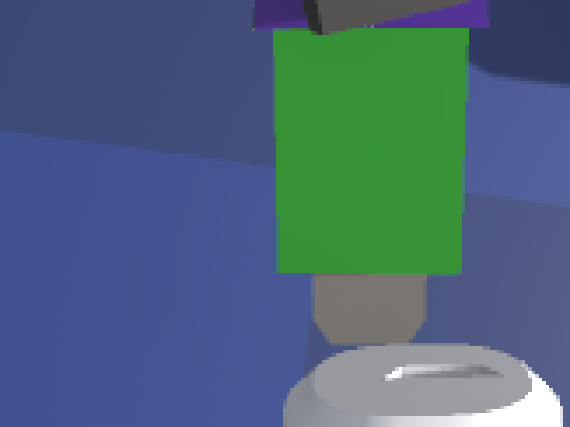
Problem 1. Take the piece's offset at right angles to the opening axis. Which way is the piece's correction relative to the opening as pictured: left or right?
Right
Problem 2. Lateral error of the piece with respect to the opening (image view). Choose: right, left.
Left
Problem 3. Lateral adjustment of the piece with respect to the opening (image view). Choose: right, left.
Right
